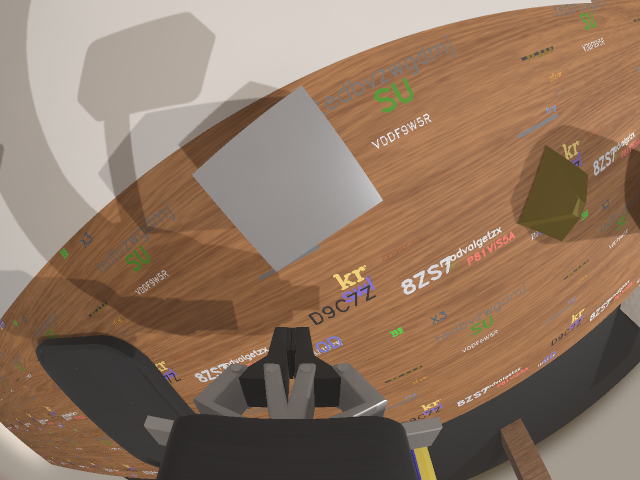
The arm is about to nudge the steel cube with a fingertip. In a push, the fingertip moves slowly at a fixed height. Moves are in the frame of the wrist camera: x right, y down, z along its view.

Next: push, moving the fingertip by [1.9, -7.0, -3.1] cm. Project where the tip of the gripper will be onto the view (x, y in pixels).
[333, 198]

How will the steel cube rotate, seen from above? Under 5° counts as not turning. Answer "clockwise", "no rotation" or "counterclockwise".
counterclockwise

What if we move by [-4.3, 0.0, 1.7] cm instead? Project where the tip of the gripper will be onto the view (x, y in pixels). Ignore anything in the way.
[224, 330]

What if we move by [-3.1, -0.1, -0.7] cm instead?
[232, 342]

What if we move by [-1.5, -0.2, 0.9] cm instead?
[267, 334]

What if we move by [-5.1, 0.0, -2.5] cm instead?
[182, 353]
